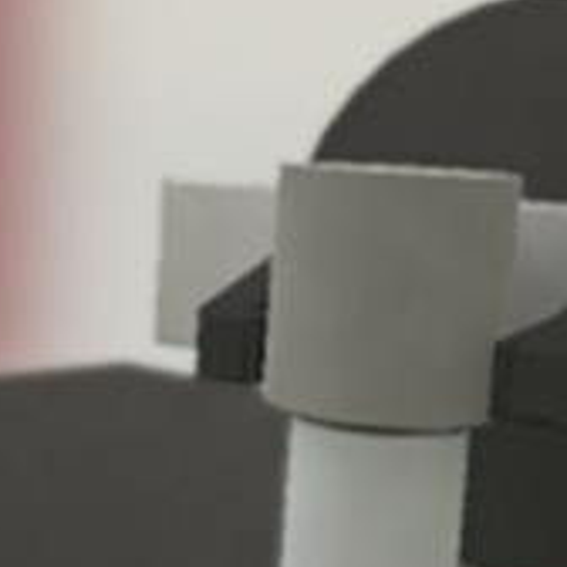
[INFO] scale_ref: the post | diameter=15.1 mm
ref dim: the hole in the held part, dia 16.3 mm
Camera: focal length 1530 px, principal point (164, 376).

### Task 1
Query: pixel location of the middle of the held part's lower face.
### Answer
(380, 406)
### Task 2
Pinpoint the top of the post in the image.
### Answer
(380, 417)
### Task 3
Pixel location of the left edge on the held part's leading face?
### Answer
(264, 397)
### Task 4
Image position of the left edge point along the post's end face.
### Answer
(293, 410)
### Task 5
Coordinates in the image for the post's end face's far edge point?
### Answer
(381, 401)
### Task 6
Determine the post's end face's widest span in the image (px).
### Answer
176
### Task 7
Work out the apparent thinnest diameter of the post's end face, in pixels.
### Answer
32
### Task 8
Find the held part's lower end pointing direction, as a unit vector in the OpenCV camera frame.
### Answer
[-0.05, 0.98, 0.17]
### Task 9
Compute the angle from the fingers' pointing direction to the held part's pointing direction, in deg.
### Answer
90
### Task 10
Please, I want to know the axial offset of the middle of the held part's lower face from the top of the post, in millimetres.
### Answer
1.0
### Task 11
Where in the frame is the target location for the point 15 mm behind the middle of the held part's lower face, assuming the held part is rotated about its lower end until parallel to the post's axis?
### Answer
(394, 231)
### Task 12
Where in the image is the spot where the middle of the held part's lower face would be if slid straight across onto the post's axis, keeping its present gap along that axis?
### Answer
(381, 406)
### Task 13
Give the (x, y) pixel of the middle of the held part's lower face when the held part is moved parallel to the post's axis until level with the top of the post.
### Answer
(380, 417)
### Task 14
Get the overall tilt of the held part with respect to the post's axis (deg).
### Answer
0
